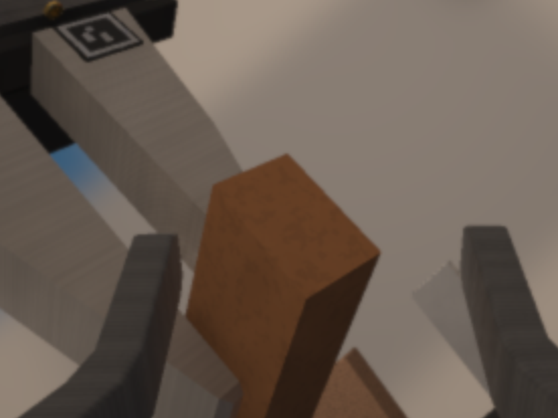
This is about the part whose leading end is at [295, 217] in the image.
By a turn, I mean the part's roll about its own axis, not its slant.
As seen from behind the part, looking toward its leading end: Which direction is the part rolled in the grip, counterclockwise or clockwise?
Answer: counterclockwise

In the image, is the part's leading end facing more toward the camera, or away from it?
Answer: toward

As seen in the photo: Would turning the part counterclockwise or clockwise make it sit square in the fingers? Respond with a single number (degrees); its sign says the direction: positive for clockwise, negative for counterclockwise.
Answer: -6

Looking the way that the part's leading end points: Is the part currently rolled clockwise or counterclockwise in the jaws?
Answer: counterclockwise

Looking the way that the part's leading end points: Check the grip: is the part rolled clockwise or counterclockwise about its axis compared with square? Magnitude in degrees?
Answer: counterclockwise, 6°
